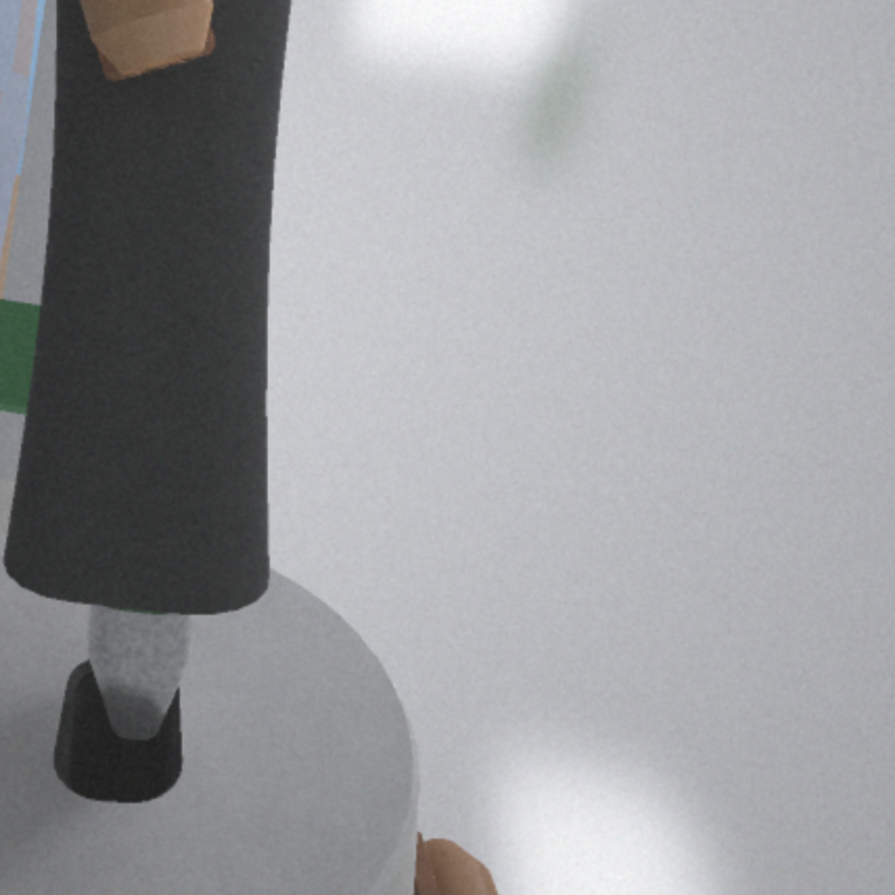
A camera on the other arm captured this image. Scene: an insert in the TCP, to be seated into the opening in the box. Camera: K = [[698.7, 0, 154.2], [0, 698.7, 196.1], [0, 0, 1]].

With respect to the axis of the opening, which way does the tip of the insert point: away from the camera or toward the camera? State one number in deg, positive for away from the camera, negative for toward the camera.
-1
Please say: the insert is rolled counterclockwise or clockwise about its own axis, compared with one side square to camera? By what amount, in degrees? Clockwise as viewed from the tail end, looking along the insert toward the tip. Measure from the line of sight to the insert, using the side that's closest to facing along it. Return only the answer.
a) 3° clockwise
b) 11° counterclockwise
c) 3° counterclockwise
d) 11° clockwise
a
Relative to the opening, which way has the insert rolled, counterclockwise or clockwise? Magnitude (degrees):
clockwise, 4°
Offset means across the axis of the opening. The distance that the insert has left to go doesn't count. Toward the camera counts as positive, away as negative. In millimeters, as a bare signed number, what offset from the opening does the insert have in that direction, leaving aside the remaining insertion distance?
-1
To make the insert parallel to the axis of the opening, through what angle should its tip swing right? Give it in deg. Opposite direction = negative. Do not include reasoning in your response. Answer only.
0
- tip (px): [137, 710]
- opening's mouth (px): [120, 719]
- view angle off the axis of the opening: 53°
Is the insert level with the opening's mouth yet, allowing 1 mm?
yes
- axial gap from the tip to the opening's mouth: 0 mm
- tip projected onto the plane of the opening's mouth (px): [137, 712]
